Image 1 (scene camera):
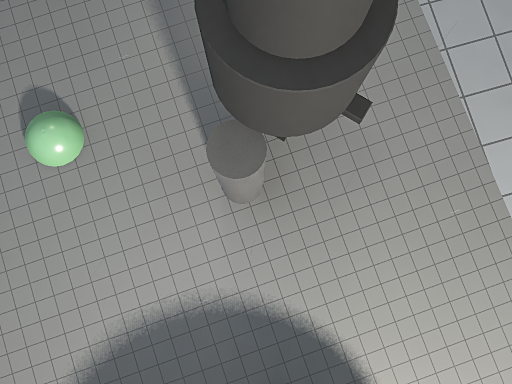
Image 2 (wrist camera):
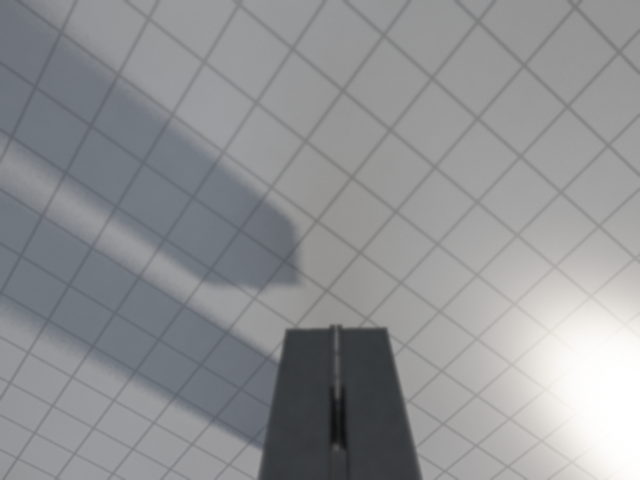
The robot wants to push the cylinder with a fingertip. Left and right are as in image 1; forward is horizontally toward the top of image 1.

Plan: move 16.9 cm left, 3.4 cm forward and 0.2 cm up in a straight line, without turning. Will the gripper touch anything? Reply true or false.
false
